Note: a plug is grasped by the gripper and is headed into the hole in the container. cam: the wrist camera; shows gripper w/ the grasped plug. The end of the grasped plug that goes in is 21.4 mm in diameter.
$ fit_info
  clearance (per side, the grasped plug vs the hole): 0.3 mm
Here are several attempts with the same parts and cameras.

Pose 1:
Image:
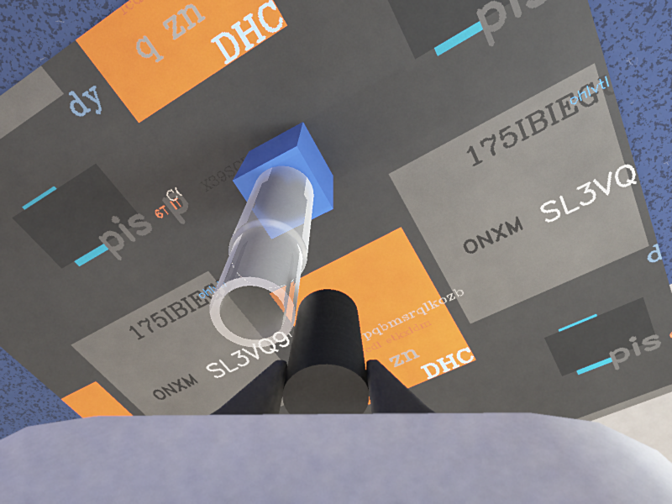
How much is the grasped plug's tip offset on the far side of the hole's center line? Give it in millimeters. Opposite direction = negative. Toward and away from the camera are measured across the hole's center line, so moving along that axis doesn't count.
-4.5
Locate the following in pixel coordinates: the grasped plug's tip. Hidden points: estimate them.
(327, 314)

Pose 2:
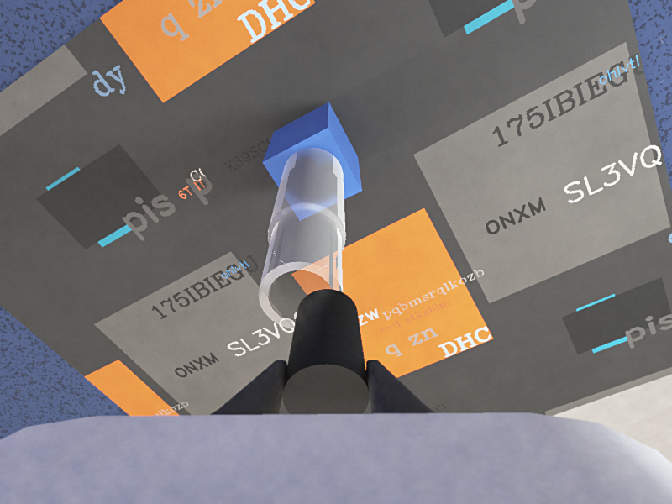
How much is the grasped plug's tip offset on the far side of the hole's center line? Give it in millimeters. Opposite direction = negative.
+1.9
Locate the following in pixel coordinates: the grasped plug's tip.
(327, 314)

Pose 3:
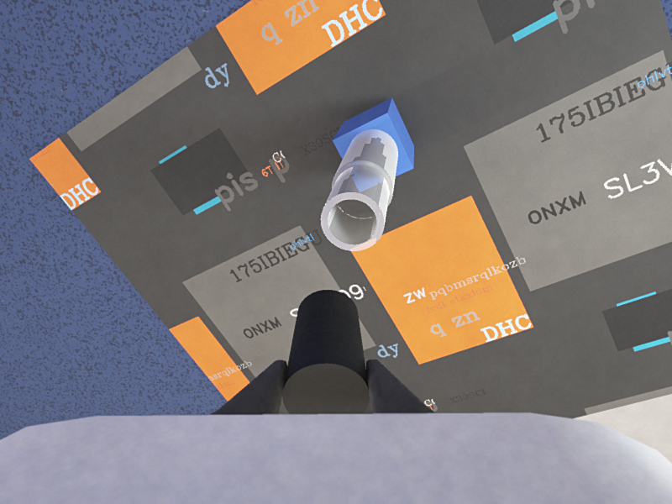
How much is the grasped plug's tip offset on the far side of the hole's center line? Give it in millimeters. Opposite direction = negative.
+5.1
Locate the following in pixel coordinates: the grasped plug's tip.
(327, 315)
